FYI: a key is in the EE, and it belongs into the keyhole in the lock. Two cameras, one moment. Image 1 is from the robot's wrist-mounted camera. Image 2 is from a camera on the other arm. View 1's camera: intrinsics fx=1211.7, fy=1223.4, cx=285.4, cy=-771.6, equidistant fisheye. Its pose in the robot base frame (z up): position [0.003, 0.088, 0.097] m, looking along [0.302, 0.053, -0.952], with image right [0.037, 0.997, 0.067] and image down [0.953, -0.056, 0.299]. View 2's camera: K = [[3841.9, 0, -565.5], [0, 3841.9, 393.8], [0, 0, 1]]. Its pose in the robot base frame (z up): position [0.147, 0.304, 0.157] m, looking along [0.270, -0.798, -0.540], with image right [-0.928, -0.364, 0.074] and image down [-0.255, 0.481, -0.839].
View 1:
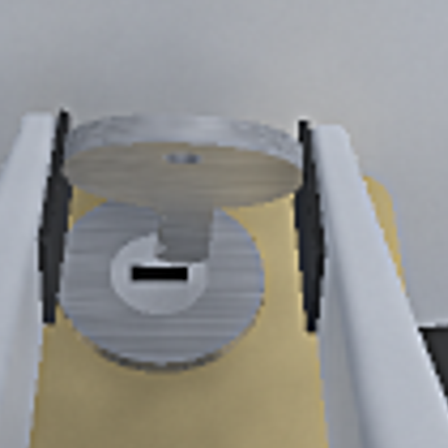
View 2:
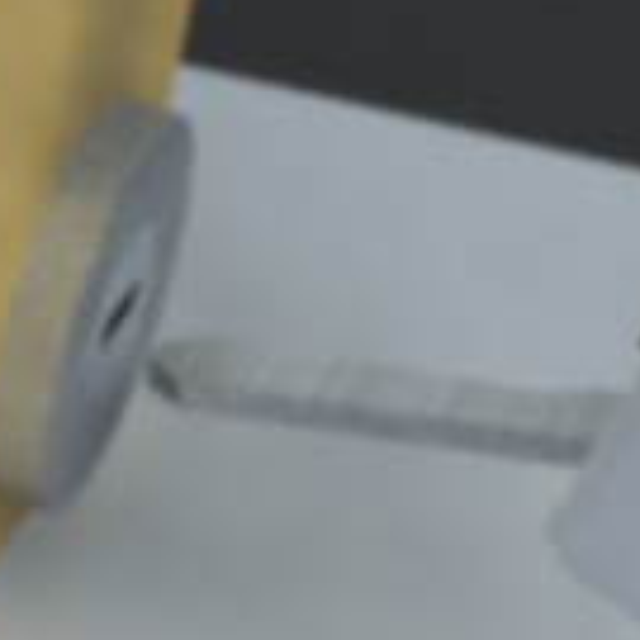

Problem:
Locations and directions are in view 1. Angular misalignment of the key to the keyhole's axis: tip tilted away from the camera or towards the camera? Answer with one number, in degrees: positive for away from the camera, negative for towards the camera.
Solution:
10.7
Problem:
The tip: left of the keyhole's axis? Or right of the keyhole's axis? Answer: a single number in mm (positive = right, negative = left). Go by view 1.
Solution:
2.9
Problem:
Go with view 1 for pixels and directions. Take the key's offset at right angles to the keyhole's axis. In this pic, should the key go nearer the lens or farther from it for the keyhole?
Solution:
Nearer
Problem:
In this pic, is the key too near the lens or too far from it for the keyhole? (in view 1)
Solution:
Too far
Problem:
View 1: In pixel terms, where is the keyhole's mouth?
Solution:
(159, 274)
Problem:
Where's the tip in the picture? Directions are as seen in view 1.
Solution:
(180, 257)
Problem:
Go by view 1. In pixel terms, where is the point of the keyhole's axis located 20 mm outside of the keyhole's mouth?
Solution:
(158, 217)
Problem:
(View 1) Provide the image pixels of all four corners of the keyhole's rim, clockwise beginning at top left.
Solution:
(130, 265), (187, 266), (188, 283), (130, 281)
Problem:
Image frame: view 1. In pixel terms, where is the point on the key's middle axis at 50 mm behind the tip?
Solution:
(183, 152)
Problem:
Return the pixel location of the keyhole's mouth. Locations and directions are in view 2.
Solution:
(119, 314)
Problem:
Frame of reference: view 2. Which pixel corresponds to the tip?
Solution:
(153, 365)
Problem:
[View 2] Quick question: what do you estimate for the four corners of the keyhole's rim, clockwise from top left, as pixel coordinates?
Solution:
(140, 273), (134, 306), (97, 356), (104, 322)
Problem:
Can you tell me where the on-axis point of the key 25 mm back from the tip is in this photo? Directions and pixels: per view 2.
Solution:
(516, 417)
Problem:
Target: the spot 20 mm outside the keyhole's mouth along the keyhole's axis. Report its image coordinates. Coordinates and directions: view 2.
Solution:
(397, 401)
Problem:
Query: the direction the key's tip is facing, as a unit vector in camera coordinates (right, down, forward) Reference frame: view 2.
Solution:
[-0.88, -0.14, 0.44]
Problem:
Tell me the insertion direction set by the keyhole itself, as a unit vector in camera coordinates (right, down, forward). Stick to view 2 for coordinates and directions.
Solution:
[-0.89, -0.30, 0.35]
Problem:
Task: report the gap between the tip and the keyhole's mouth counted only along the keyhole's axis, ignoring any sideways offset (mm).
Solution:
3.7 mm
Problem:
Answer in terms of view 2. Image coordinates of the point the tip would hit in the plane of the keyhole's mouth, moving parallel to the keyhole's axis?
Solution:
(102, 349)
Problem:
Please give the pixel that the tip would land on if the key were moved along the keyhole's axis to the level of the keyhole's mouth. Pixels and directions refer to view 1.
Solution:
(179, 266)
